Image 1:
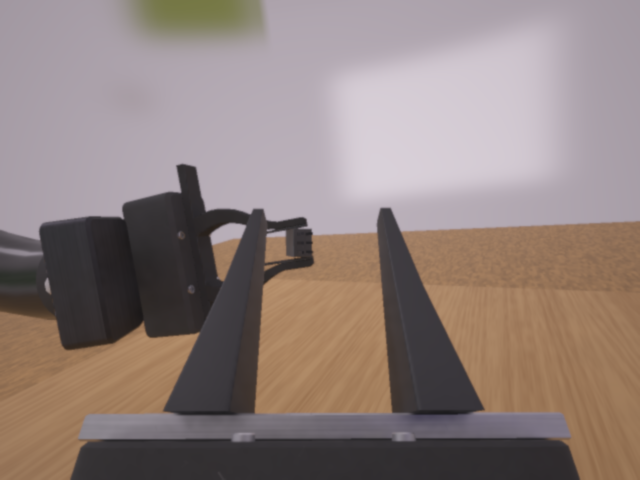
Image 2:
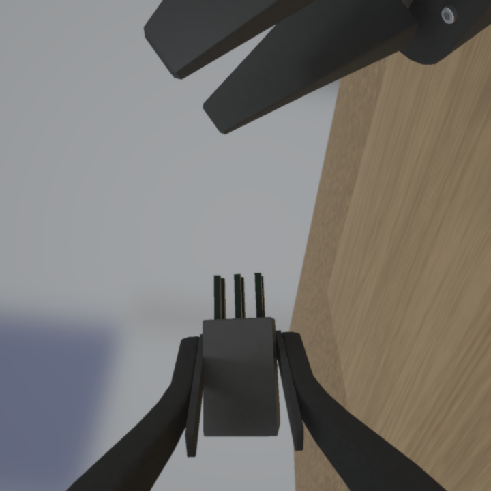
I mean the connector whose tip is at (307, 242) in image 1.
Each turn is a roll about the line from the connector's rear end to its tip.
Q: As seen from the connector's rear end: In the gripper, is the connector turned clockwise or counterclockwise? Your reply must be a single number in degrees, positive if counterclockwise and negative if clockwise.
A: 9
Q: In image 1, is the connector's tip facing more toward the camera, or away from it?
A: toward
